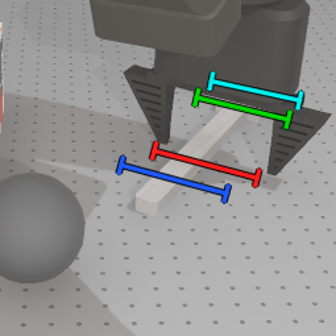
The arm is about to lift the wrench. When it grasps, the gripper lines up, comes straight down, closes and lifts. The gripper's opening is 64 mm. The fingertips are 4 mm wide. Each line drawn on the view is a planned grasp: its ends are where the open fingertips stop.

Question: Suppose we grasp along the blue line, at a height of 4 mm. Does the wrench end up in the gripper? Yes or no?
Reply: Yes
